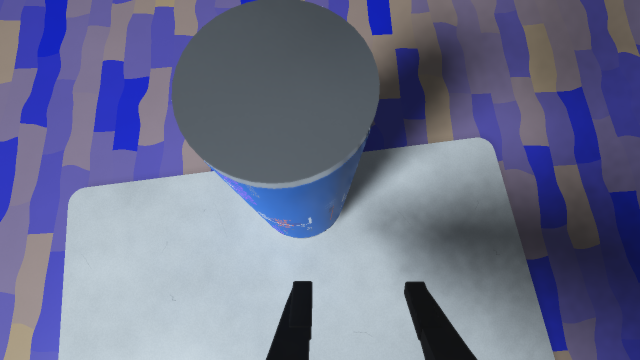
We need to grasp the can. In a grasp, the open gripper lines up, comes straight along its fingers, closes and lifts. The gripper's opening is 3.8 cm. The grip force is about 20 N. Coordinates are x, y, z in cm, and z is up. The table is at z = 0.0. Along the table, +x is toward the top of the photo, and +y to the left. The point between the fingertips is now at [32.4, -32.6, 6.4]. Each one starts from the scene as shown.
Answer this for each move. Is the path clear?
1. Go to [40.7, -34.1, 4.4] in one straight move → No.
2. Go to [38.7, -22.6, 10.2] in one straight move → No.
